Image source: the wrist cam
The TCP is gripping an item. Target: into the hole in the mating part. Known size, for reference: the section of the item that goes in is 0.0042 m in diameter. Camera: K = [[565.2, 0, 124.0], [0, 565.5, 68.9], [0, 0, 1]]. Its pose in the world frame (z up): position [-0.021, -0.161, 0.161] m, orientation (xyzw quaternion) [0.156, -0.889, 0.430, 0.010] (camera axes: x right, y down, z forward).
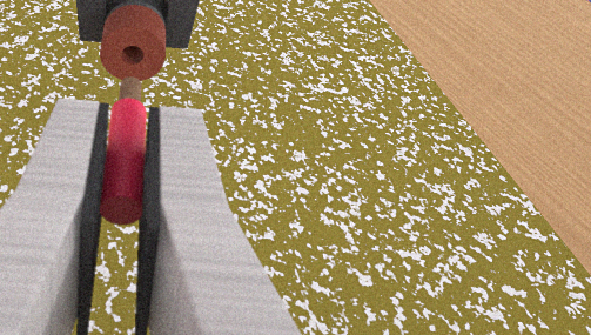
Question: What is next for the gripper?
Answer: It's lined up and straight, so guide it straight in.
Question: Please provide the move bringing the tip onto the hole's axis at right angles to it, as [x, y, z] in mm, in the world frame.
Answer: [0.1, 0.0, 0.1]
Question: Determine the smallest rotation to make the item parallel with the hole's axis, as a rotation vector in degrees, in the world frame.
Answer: [0, 0, 0]
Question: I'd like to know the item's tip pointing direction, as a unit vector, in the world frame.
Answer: [0.21, -0.98, -0.06]
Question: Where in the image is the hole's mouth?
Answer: [132, 55]
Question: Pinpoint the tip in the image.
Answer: [130, 84]
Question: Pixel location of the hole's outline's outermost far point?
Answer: [131, 64]
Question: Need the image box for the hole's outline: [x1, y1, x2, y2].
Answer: [121, 45, 143, 64]
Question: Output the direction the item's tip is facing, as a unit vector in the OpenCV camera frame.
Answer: [0.06, -0.58, 0.81]
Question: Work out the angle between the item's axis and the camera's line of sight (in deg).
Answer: 37
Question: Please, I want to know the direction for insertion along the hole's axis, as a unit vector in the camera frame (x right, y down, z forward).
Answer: [0.06, -0.58, 0.81]
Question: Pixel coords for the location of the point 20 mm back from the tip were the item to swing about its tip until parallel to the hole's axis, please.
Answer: [125, 156]
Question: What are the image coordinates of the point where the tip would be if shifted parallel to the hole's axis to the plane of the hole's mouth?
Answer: [133, 55]
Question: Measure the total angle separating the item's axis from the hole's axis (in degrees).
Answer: 0
